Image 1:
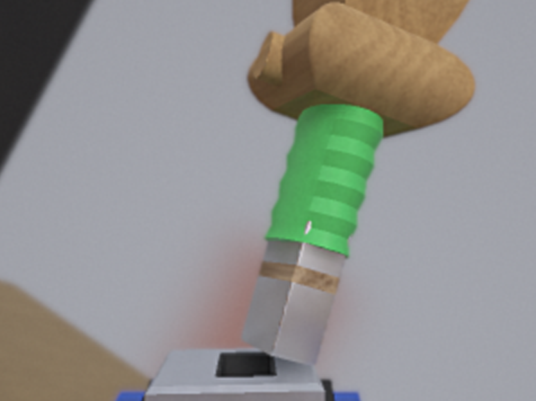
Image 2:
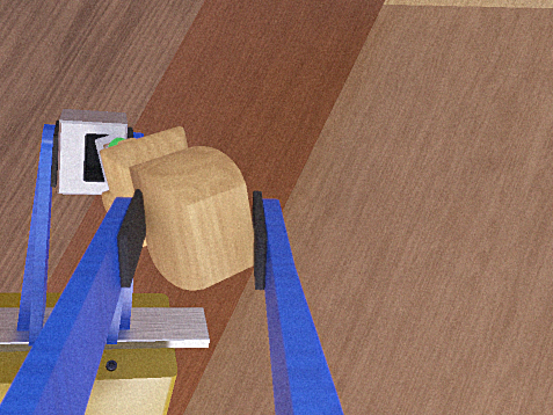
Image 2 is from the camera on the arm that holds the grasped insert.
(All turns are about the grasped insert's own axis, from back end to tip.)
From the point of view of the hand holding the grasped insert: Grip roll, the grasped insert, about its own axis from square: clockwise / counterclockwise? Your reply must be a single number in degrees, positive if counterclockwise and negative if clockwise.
12

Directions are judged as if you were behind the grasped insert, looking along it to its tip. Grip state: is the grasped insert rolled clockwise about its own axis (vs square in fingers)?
no

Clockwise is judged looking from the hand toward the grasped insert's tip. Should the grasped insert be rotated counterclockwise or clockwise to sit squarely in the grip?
clockwise

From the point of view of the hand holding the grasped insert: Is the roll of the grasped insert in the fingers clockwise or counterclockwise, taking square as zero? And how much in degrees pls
counterclockwise, 12°
